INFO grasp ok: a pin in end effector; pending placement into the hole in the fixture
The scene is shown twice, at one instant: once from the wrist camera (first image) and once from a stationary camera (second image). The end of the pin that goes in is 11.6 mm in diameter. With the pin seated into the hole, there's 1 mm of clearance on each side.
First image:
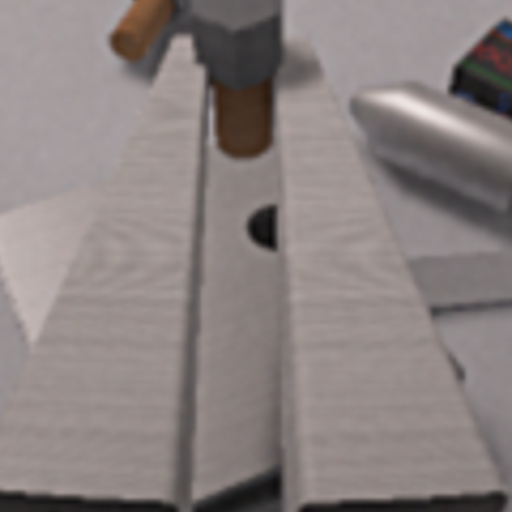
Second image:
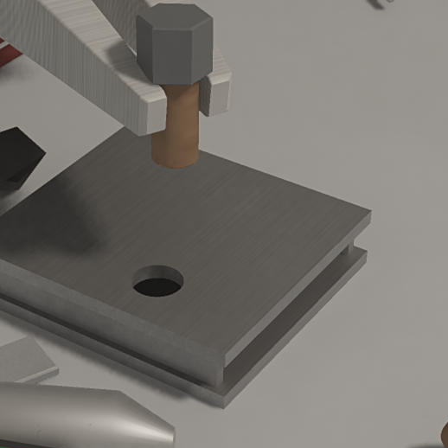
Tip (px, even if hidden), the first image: (244, 139)
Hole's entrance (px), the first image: (276, 227)
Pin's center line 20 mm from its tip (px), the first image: (241, 67)
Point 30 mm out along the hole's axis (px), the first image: (281, 132)
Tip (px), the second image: (175, 158)
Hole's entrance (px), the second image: (157, 280)
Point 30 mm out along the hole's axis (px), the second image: (156, 181)
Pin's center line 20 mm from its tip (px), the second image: (174, 83)
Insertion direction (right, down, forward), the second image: [0.00, 0.79, 0.62]
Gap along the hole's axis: 3.19 cm
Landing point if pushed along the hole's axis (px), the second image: (174, 264)
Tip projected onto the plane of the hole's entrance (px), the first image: (243, 241)
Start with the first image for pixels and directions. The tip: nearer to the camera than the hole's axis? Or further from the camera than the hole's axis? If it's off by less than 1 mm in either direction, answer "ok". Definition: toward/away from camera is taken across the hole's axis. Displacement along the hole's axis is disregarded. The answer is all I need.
Nearer
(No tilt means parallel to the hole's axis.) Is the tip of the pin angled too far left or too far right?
Too far right
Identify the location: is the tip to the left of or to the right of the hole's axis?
Left
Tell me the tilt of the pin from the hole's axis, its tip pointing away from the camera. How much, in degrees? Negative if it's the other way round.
4
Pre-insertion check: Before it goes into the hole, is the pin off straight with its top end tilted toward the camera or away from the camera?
Its top end is tilted 4° toward the camera.
